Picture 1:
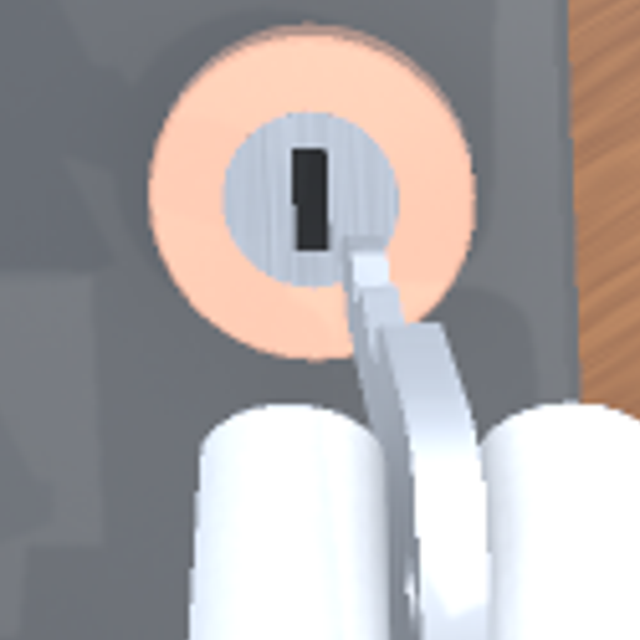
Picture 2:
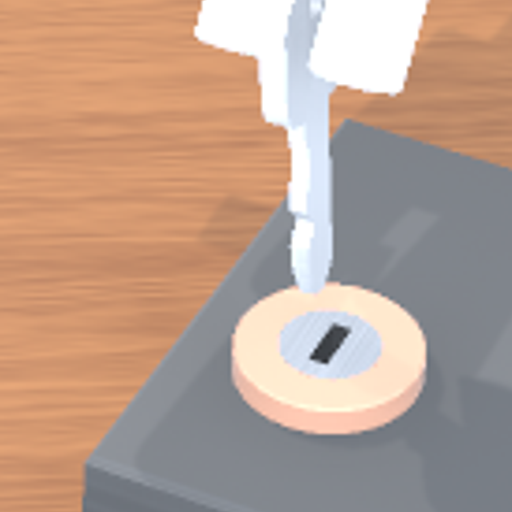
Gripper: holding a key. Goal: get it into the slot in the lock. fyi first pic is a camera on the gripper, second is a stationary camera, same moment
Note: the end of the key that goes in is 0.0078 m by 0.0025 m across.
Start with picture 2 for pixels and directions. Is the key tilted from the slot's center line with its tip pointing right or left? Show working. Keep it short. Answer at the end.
Tip at (312,288)
30 mm back along its center line: (306,89)
If it were straight, that would be at (324,106)
The difference has a component of 20.1 px left
At about 7.95 px/mm, that's 20.1 / 7.95 = 2.5 mm
Its tail end leans asin(2.5 / 30) = 5° that way, so its tip points right
=> Right
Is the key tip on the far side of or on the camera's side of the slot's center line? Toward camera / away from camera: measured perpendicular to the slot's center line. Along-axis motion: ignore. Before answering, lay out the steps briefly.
Picture 2: tip at (312,288), slot at (330,344)
Picture 1: tip at (357,252), slot at (310,199)
Let g be the gap along the axis, d the offset away from picture 2's camera, and s the offset to the right in picture 2
s ≈ -2.8 mm
In picture 2 it looks 7.1 mm out along the axis: 0.75 g + 0.66 d = 7.1
In picture 1 it looks 3.1 mm out along the axis: 0.3 g + 0.81 d + 0.5 s = 3.1
Solving: g = 6.8 mm, d = 3.0 mm
=> Far side
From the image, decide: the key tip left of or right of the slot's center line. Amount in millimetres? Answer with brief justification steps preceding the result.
Tip at (312,288), slot at (330,344)
Gap along the axis ≈ 6.7 mm
Pushed straight in, it lands at (309,327)
Its miss has a component of 21.4 px left
Scale that way ≈ 7.62 px/mm
Offset = 21.4 / 7.62 = 2.8 mm
=> Left, 2.8 mm
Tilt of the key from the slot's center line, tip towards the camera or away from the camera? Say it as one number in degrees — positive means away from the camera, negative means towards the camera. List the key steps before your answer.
If it were straight, the key would be seen about 50° from end-on
It's seen about 57° from end-on
Its tail end leans 57 - 50 = 7° away from the camera, so its tip points towards the camera
=> -7
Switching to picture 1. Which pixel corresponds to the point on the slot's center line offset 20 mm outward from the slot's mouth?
(297,291)
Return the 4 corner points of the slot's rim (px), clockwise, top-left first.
(291,148), (326,147), (329,251), (294,251)
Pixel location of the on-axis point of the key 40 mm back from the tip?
(436,560)
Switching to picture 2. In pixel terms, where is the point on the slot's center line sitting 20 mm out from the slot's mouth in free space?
(338,226)
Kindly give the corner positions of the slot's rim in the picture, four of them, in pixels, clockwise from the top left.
(333,323), (351,329), (327,365), (307,359)
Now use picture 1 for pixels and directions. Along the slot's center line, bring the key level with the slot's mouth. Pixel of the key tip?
(359,222)
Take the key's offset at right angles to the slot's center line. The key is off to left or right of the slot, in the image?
Right
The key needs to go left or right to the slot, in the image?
Left
